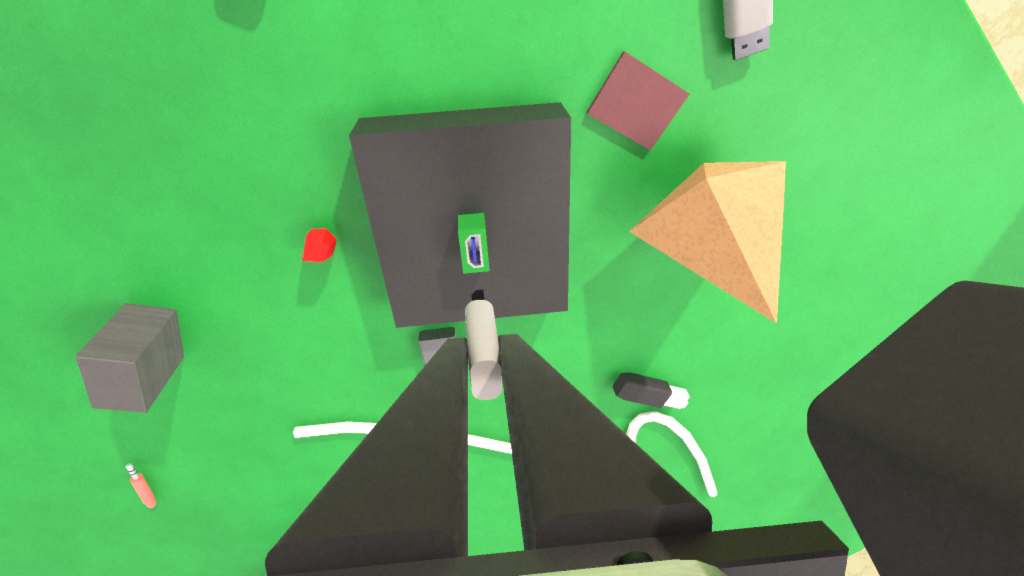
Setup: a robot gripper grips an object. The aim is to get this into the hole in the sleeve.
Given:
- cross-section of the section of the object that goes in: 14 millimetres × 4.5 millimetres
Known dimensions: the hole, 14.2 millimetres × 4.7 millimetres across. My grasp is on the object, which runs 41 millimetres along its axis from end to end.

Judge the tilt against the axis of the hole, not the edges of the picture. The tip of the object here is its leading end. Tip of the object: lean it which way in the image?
Right
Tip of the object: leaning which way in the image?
Left
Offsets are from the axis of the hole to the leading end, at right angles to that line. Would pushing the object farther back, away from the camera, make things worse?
Yes
